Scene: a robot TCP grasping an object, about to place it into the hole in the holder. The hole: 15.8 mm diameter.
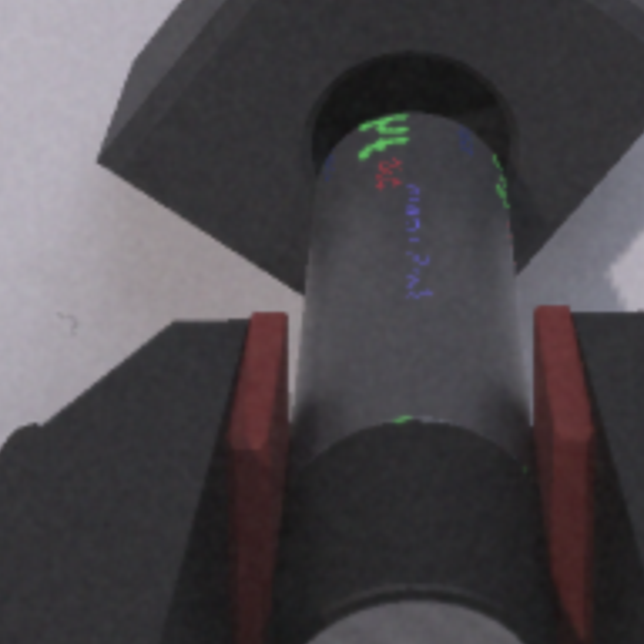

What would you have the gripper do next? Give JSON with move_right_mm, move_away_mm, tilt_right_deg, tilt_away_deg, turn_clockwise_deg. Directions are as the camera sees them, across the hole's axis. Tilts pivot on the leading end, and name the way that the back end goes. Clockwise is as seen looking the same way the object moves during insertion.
{"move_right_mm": 0.0, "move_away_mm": 0.0, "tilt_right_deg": 0, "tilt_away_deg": 0, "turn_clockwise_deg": 0}
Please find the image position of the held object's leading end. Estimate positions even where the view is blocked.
x=411, y=196
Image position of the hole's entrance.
x=411, y=152
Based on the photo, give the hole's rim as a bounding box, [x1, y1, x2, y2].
[310, 60, 510, 240]
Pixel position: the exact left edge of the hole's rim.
x=310, y=153
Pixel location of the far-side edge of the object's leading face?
x=411, y=280
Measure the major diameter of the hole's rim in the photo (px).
199
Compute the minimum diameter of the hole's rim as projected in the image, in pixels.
178
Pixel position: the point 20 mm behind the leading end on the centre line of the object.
x=411, y=349
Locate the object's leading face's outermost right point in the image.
x=505, y=195
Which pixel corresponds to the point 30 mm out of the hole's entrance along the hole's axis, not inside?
x=411, y=374
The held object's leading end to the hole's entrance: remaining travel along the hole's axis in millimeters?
7.2 mm
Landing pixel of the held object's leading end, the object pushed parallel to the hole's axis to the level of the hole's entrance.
x=411, y=152
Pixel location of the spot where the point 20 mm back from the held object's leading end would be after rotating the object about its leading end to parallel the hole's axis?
x=411, y=349
